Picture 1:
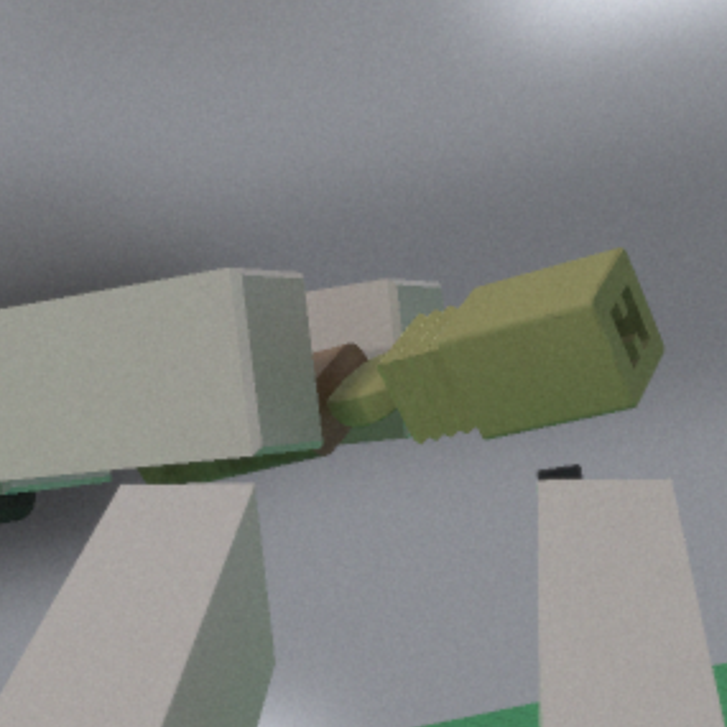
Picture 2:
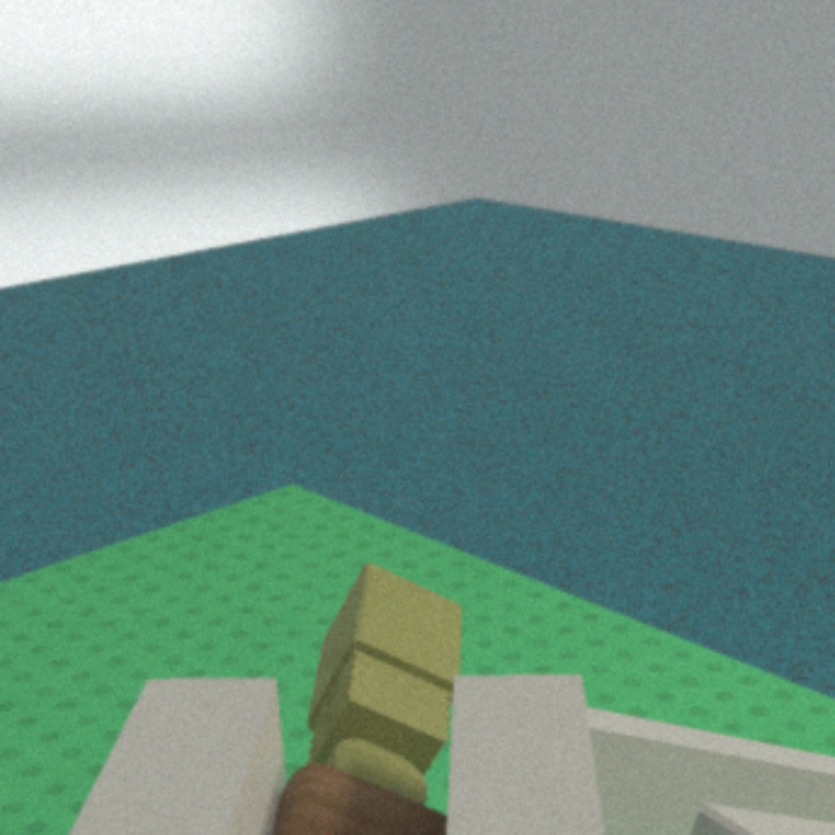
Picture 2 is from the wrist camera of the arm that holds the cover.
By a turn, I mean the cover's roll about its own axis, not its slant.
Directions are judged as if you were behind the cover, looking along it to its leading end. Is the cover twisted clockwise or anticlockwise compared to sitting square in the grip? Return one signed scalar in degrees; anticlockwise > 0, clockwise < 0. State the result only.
-29

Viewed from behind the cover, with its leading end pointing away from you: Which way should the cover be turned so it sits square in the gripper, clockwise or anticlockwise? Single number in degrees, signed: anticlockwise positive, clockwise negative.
29

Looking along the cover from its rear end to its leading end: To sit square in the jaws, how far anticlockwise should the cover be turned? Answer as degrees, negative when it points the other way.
29
